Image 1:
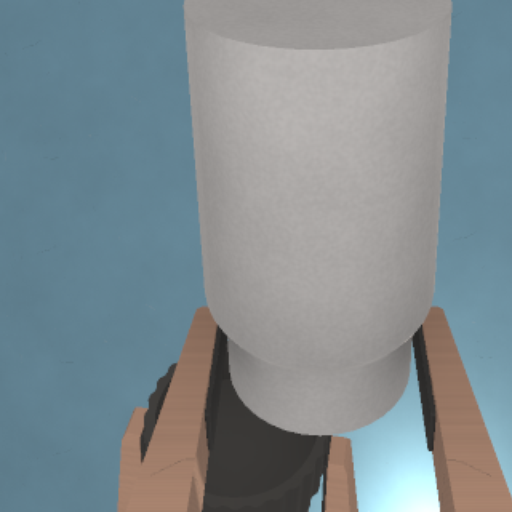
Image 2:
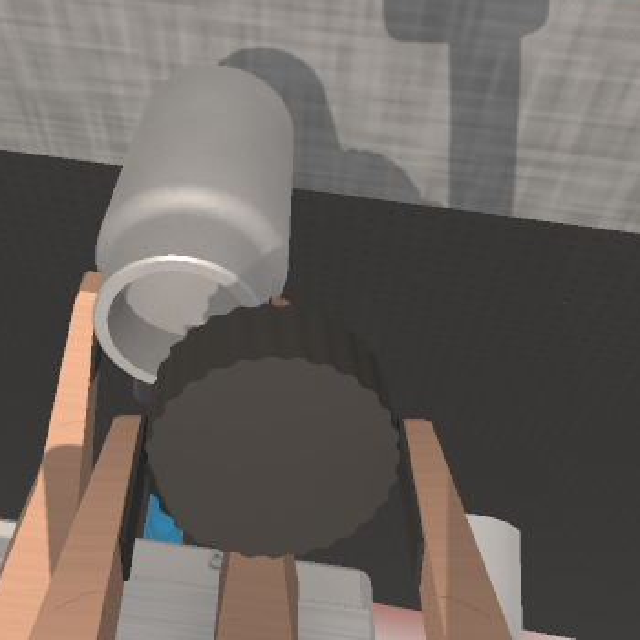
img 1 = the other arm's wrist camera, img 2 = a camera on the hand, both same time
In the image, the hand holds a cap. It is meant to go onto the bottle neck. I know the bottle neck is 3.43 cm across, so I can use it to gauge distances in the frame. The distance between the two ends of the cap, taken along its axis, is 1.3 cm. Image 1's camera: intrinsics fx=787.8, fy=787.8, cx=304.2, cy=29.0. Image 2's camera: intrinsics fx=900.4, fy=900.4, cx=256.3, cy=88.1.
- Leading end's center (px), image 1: (237, 415)
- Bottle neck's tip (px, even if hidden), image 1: (319, 361)
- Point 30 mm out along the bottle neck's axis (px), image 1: (320, 474)
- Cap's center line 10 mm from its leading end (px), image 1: (236, 444)
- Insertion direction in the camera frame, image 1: [-0.01, -0.93, -0.38]
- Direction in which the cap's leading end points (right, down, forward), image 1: [0.06, -0.87, -0.49]
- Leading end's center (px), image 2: (268, 402)
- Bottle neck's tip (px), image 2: (178, 328)
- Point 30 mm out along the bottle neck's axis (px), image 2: (154, 455)
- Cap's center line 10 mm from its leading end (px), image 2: (272, 446)
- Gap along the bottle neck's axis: 0.024 m
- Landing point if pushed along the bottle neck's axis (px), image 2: (274, 305)
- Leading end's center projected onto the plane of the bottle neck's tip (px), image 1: (232, 327)
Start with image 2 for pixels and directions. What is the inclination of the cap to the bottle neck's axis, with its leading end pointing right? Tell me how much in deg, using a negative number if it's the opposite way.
-4.6
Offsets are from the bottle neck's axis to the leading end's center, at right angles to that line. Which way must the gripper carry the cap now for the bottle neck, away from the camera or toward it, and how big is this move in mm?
Away from the camera, 9 mm.
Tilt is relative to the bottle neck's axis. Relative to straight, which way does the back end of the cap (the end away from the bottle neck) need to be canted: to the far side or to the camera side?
Far side
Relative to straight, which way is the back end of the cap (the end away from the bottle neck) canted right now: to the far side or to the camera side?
Camera side
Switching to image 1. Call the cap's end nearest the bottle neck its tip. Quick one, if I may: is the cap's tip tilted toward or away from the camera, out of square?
Toward
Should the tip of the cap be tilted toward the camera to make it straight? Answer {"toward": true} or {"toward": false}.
{"toward": false}
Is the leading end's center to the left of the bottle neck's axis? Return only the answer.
Yes
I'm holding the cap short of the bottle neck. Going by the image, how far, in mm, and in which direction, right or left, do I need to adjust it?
17 mm, right
